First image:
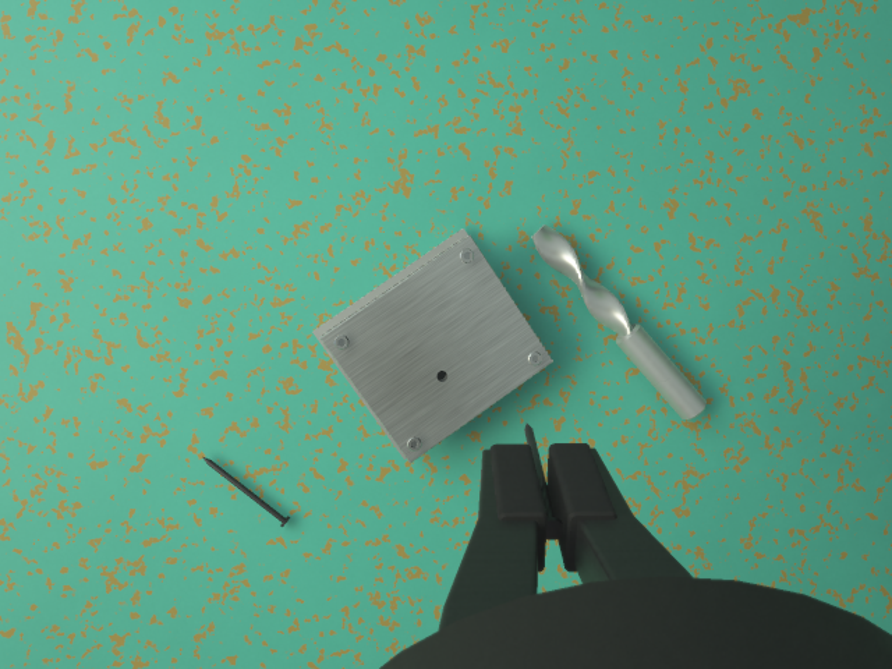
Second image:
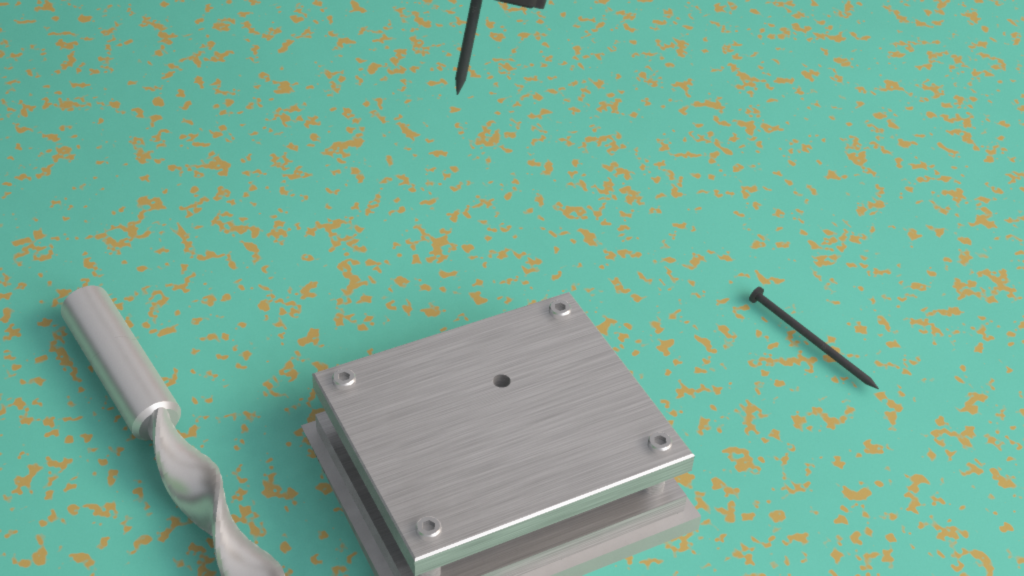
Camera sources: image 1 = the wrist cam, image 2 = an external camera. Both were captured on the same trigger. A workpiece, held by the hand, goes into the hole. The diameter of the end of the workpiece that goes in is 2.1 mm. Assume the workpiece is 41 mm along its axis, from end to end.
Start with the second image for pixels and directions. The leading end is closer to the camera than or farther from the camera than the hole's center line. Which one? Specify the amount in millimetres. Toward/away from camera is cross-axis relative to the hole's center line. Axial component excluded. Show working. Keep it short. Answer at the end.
Leading end at (457, 94), hole at (501, 380)
Gap along the axis ≈ 75.4 mm
Pushed straight in, it lands at (452, 371)
Its miss has a component of 7.4 px farther from the camera
Scale that way ≈ 3.23 px/mm
Offset = 7.4 / 3.23 = 2.3 mm
=> Farther, 2.3 mm

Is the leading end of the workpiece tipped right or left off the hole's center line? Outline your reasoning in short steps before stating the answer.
Leading end at (457, 94)
10 mm back along its center line: (467, 44)
If it were straight, that would be at (458, 49)
The difference has a component of 9.1 px right
At about 5.4 px/mm, that's 9.1 / 5.4 = 1.7 mm
Its rear end leans asin(1.7 / 10) = 10° that way, so its leading end points left
=> Left

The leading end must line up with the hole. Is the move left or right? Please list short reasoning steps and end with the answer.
Leading end at (457, 94), hole at (501, 380)
Gap along the axis ≈ 75.4 mm
Pushed straight in, it lands at (452, 371)
Its miss has a component of 49.3 px left
Scale that way ≈ 4.47 px/mm
Offset = 49.3 / 4.47 = 11.0 mm
=> Right

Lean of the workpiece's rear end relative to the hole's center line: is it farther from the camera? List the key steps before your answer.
If it were straight, the workpiece would be seen about 55° from end-on
It's seen about 71° from end-on
Its rear end leans 71 - 55 = 16° farther from the camera, so its leading end points closer to the camera
=> Yes
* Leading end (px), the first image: (527, 423)
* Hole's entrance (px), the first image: (442, 376)
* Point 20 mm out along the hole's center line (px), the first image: (450, 385)
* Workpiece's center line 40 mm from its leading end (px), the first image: (551, 528)
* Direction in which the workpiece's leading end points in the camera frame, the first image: [0.00, -0.37, 0.93]
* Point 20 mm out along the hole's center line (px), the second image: (504, 316)
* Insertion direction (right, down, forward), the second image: [-0.04, 0.74, 0.68]
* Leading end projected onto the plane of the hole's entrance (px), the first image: (472, 378)
